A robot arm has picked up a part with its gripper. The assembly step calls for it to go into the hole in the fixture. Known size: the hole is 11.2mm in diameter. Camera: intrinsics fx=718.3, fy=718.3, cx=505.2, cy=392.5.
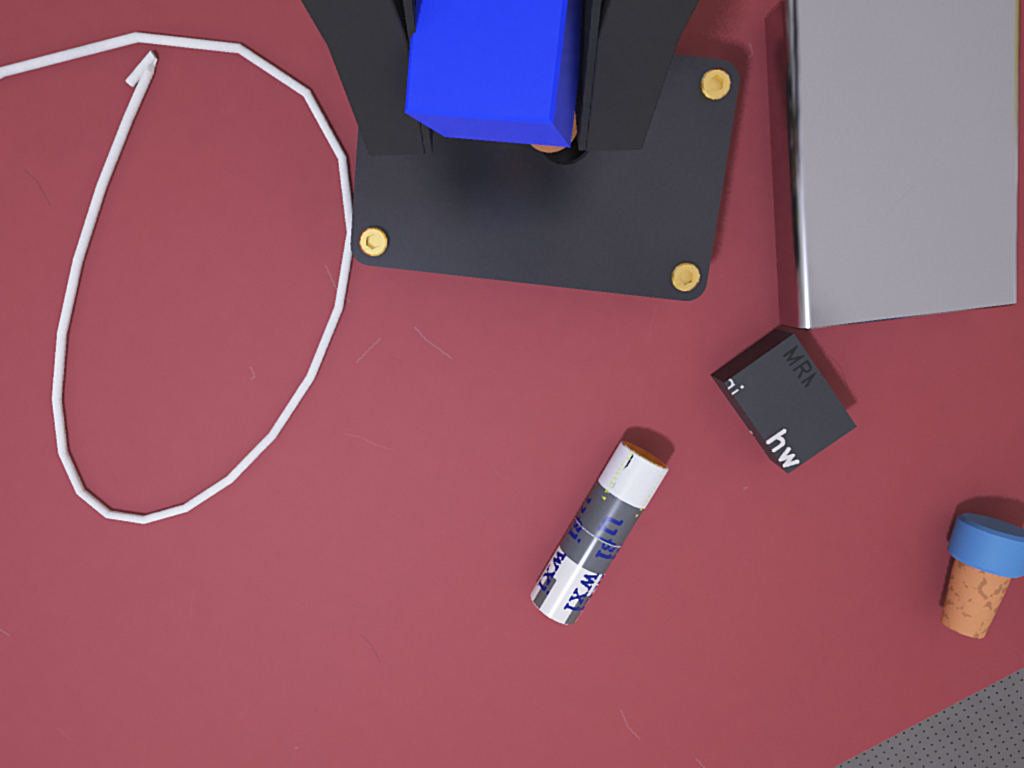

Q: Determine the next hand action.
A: Swing the part's rear end 12 deg right, pivoting on its leading end. Move the part 4.7 mm right and 1.3 mm up in the image. Then slide it straight in.
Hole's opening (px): [565, 135]
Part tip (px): [550, 122]
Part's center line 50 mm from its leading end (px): [492, 45]
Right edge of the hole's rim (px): [590, 135]
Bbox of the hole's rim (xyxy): [540, 108, 590, 161]
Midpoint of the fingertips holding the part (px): [504, 101]
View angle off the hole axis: 10 deg
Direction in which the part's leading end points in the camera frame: [0.20, -0.17, 0.96]
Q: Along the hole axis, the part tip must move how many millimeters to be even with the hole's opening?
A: Unclear when looking along the axis: about 13 to 31 mm. A look from the side would help.
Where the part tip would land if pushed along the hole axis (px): [544, 141]
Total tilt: 12 deg
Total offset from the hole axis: 4.9 mm
